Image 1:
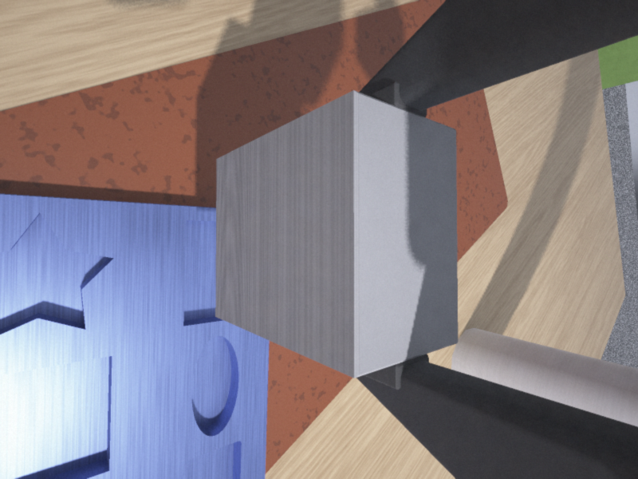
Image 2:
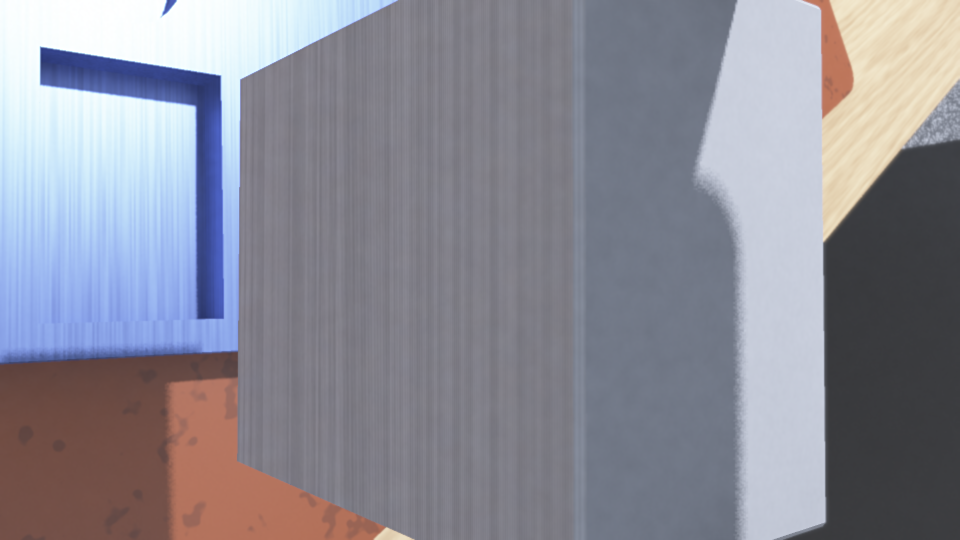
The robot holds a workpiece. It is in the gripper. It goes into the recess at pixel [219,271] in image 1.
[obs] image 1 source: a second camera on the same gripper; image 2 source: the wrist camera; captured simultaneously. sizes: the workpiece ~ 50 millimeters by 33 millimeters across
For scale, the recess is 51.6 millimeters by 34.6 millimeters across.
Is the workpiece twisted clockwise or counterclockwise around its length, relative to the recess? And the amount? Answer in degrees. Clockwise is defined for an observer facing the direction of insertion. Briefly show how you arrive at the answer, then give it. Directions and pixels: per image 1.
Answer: Across its leading end, its midline runs from (260, 308) to (261, 168)
Matched to the recess, that would run from (260, 308) to (261, 168)
So it's rolled about 0°
Answer: 0°

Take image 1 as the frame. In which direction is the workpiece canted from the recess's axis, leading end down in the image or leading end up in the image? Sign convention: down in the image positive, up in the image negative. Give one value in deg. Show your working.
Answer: Leading end at (261, 237)
50 mm back along its center line: (365, 235)
If it were straight, that would be at (363, 246)
The difference has a component of 11.1 px up in the image
At about 4.26 px/mm, that's 11.1 / 4.26 = 2.6 mm
Its tail end leans asin(2.6 / 50) = 3° that way, so its leading end points down in the image
Answer: 3

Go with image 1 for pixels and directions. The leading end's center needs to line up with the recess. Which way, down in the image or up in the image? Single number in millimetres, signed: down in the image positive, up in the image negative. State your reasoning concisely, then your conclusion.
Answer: Leading end at (261, 237), recess at (219, 271)
Gap along the axis ≈ 64.2 mm
Pushed straight in, it lands at (199, 232)
Its miss has a component of 34.0 px up in the image
Scale that way ≈ 1.99 px/mm
Offset = 34.0 / 1.99 = 17.1 mm
Answer: 17.1

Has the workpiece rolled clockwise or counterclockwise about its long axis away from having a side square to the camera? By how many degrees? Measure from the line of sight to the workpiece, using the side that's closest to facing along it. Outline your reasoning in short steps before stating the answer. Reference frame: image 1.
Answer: Across its leading end, its midline runs from (260, 308) to (261, 168)
Square to the camera, that would run from (262, 307) to (259, 168)
So it's rolled about 2° clockwise
Answer: 2° clockwise

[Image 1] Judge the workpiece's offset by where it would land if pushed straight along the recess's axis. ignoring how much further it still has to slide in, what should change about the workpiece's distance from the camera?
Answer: make it farther

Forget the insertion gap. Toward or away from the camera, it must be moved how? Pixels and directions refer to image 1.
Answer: Away from the camera
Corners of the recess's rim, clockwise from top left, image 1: (186, 220), (251, 222), (248, 316), (183, 326)
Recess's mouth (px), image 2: (136, 189)
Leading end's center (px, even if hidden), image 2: (348, 270)
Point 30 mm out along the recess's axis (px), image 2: (189, 165)
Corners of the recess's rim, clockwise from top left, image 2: (39, 45), (221, 75), (224, 318), (38, 323)
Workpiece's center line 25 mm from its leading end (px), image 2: (449, 268)
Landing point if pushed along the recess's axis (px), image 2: (192, 290)

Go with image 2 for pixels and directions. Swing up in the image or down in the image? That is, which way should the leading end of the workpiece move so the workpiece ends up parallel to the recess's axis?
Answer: Down

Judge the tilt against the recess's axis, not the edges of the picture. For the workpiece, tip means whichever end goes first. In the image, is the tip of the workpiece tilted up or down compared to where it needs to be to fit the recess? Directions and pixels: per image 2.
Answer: up

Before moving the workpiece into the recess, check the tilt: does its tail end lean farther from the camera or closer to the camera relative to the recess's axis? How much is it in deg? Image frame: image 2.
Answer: 1° closer
